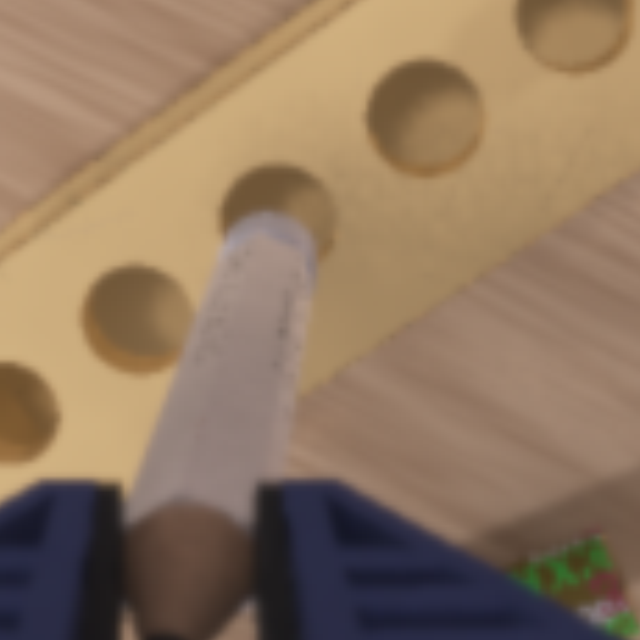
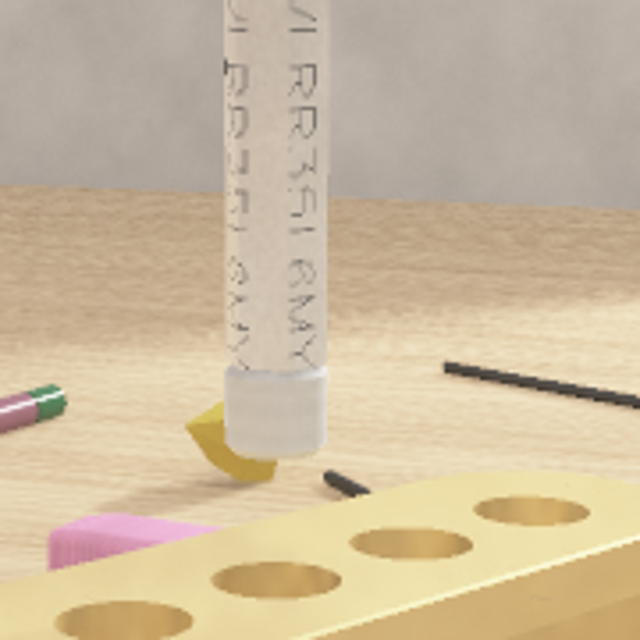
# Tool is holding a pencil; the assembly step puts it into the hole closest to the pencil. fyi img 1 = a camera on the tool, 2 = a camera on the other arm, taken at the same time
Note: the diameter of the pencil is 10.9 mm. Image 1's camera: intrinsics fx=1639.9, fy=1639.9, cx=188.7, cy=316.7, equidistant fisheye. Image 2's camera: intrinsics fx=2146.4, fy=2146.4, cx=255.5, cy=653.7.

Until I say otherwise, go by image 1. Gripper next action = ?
It's lined up and straight, so push it straight in.
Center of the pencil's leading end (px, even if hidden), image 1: x=269, y=257
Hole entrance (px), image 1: x=278, y=221
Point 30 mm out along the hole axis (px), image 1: x=259, y=290
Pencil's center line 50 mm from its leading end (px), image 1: x=229, y=413
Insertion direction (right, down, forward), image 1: [0.12, -0.29, 0.95]
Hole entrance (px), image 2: x=276, y=580
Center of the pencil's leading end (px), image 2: x=276, y=451
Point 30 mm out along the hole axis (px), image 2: x=277, y=302
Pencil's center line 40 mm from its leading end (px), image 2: x=276, y=62
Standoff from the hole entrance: 14.1 mm
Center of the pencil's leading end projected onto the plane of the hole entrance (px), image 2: x=275, y=578
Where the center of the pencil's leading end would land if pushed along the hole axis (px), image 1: x=278, y=227

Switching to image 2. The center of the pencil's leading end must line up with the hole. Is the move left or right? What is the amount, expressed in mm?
Right, 0.1 mm
